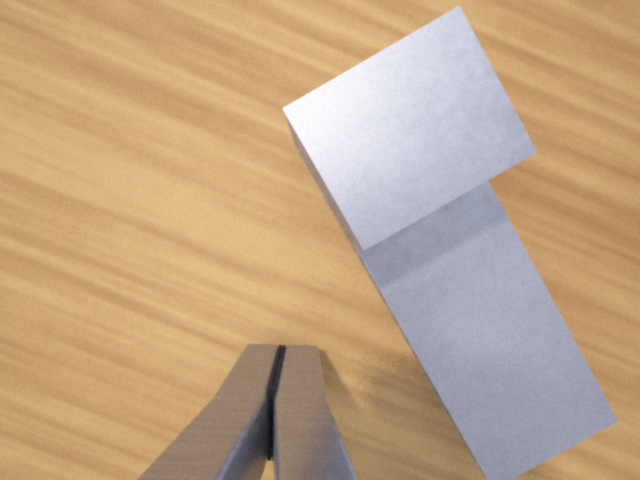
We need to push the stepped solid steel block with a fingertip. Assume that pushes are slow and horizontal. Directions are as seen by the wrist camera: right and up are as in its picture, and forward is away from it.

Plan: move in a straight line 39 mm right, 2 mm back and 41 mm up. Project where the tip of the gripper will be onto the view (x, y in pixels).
[419, 232]

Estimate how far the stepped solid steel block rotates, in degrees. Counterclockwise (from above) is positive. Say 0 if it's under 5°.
0

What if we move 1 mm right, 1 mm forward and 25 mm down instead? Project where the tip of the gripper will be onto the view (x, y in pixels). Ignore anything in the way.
[284, 457]

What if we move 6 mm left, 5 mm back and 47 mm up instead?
[258, 211]

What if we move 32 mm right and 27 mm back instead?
[414, 420]

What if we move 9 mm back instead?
[278, 387]

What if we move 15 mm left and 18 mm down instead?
[231, 437]
